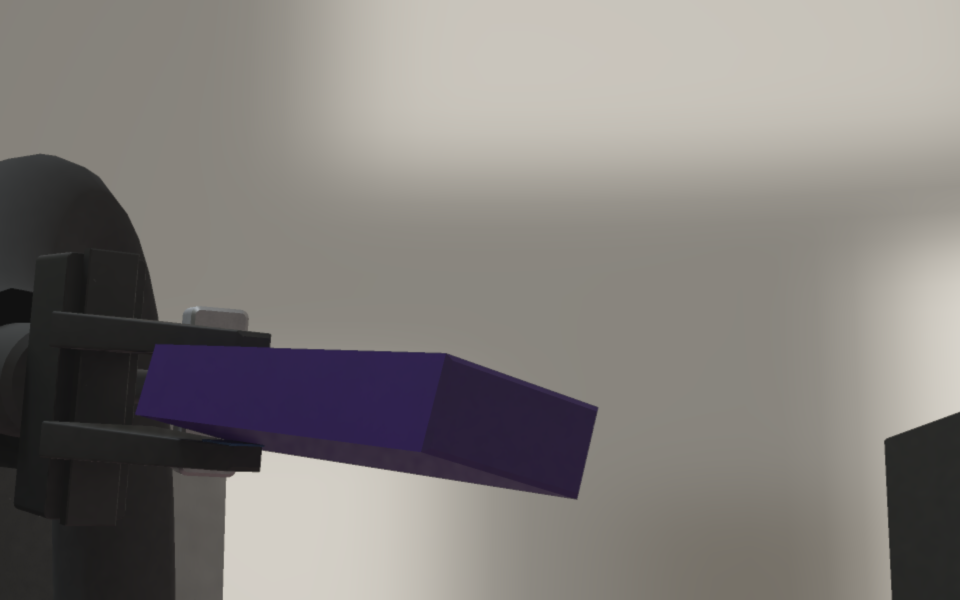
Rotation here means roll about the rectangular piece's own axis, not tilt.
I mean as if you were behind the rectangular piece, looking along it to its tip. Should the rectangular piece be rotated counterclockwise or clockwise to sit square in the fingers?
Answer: Clockwise
